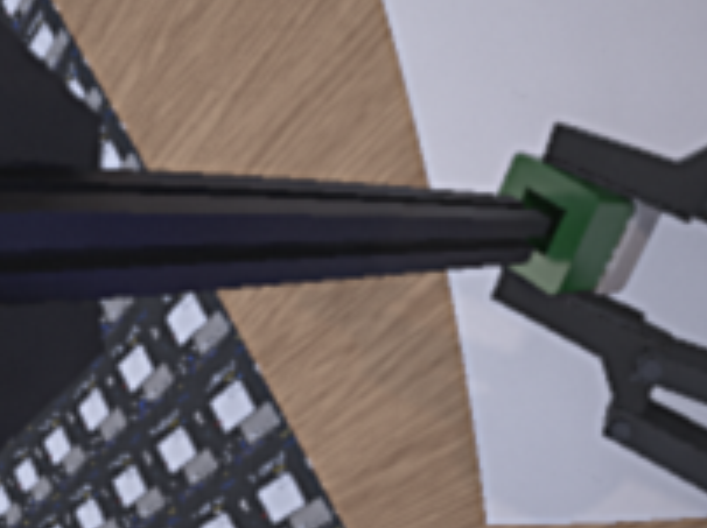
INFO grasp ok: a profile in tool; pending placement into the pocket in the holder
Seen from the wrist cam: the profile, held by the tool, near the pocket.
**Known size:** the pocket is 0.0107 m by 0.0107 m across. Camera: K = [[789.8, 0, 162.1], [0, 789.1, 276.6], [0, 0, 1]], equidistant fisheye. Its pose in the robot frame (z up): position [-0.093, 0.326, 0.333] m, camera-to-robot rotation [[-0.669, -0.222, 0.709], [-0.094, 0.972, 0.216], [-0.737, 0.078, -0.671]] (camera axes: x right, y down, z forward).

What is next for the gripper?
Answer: Swing the profile's tail end 4° away from the viewer, pivoting on its tip. Move the profile 1.8 mm toward the top of the picture. Then guide it straight in.
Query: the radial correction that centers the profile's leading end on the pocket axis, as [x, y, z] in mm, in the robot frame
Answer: [-0.1, -1.8, 0.0]
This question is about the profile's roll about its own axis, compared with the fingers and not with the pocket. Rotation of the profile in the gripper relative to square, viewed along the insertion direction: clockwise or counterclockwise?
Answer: Clockwise
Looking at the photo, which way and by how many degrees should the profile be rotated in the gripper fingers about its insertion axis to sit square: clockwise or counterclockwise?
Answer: counterclockwise, 32°
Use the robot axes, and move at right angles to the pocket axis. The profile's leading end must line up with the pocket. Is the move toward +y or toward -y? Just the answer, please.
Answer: -y
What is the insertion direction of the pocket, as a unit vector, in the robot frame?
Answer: [-0.13, 0.03, -0.99]
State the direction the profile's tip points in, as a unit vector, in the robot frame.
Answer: [-0.05, 0.02, -1.00]
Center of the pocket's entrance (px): (535, 221)
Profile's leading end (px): (520, 229)
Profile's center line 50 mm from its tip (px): (380, 229)
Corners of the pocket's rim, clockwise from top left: (526, 185), (567, 210), (544, 257), (505, 232)
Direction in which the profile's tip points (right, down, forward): [0.77, -0.05, 0.64]
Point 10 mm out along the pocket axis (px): (512, 219)
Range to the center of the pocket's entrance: 16.6 cm
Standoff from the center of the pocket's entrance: 6.1 mm
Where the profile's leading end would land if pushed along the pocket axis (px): (533, 230)
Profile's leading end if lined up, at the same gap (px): (521, 220)
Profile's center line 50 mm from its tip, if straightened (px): (360, 222)
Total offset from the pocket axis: 1.8 mm
